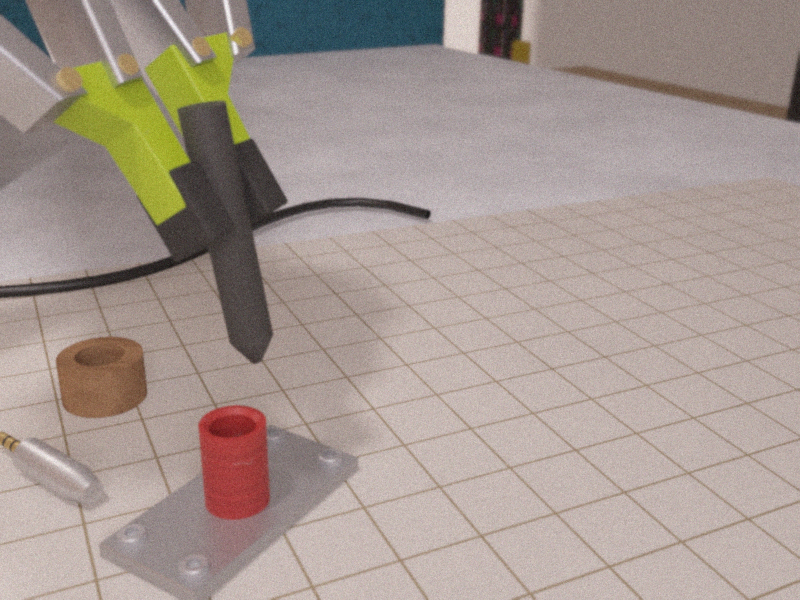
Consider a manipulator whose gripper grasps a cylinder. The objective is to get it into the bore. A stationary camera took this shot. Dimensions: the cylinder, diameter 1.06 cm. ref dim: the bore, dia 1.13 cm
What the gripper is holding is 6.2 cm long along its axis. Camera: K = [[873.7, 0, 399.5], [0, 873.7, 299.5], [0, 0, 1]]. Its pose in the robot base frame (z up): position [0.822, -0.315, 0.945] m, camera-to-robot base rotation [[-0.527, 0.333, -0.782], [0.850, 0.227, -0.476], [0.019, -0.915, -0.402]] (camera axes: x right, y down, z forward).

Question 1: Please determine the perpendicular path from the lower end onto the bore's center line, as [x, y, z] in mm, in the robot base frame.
[7.6, -2.1, 0.0]
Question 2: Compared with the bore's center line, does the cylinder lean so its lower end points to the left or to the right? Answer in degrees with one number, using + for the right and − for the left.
8
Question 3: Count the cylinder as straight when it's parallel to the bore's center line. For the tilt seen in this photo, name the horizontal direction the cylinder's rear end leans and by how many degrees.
Left, 8°
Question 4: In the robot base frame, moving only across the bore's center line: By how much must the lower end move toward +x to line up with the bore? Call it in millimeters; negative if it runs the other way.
7.6
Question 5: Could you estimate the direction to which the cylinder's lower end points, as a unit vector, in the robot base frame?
[-0.06, 0.14, -0.99]
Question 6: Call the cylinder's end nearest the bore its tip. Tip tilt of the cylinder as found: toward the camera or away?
As found, the tip is tilted 3° toward the camera.
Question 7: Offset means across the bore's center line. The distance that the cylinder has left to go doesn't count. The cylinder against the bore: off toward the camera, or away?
away
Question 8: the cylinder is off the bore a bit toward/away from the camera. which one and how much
away, 4.1 mm
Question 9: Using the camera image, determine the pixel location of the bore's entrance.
x=232, y=422
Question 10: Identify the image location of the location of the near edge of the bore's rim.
x=232, y=434
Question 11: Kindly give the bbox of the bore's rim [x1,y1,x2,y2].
[208, 410, 255, 434]
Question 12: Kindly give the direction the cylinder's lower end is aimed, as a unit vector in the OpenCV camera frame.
[0.13, 0.92, 0.38]
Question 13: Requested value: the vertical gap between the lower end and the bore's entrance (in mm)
14.0
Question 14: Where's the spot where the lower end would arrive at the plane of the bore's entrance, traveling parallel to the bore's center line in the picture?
x=259, y=411
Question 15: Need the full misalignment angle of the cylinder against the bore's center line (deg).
9
